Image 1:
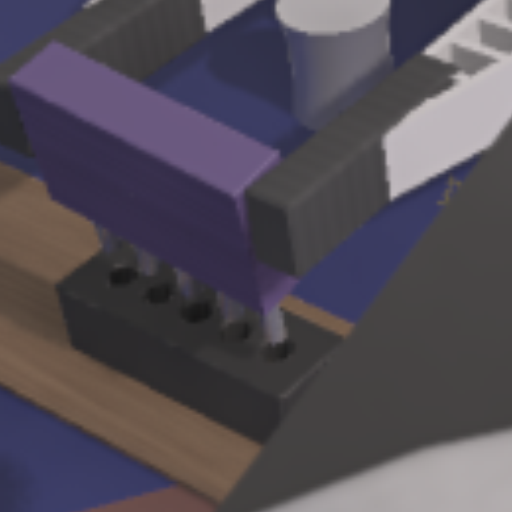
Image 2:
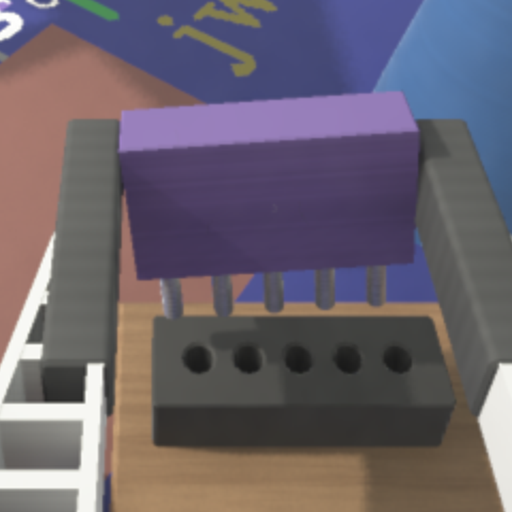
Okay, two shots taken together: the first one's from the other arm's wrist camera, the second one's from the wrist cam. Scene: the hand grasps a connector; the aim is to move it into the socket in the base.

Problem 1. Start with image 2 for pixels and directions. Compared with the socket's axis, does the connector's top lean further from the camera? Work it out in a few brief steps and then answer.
Leading end at (274, 305)
30 mm back along its center line: (266, 157)
If it were straight, that would be at (290, 179)
The difference has a component of 19.7 px further from the camera
At about 5.47 px/mm, that's 19.7 / 5.47 = 3.6 mm
Its top leans asin(3.6 / 30) = 7° that way, so its leading end points nearer to the camera
Answer: yes

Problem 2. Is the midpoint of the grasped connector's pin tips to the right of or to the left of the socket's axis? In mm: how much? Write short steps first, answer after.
Leading end at (274, 305), socket at (298, 357)
Gap along the axis ≈ 8.8 mm
Pushed straight in, it lands at (270, 336)
Its miss has a component of 31.1 px to the left
Scale that way ≈ 6.31 px/mm
Offset = 31.1 / 6.31 = 4.9 mm
Answer: 4.9 mm left

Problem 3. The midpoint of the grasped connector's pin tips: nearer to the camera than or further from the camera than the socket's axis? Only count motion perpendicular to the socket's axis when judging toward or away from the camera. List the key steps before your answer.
Image 2: leading end at (274, 305), socket at (298, 357)
Image 1: leading end at (191, 288), socket at (197, 310)
Let g be the gap along the axis, d the offset away from image 2's camera, and s the offset to the right in image 2
s ≈ -4.9 mm
In image 2 it looks 6.5 mm out along the axis: 0.51 g + 0.86 d + 0.03 s = 6.5
In image 1 it looks 3.2 mm out along the axis: 0.76 g - 0.27 d + 0.58 s = 3.2
Solving: g = 8.8 mm, d = 2.5 mm
Answer: further

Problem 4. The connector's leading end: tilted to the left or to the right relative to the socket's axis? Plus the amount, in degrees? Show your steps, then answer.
Leading end at (274, 305)
30 mm back along its center line: (266, 157)
If it were straight, that would be at (290, 179)
The difference has a component of 27.4 px to the left
At about 7.15 px/mm, that's 27.4 / 7.15 = 3.8 mm
Its top leans asin(3.8 / 30) = 7° that way, so its leading end points to the right
Answer: 7 deg right
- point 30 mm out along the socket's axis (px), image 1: (164, 151)
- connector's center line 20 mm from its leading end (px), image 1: (164, 198)
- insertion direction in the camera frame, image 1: [0.06, 0.82, 0.57]
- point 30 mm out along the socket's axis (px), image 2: (317, 241)
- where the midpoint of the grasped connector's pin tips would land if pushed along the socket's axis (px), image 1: (200, 333)

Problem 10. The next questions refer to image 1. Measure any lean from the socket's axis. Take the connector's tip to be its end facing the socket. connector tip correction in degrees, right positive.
-3

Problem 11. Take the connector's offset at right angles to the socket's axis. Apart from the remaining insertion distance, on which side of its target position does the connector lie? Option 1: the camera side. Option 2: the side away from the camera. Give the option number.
1

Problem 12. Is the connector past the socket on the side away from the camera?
No
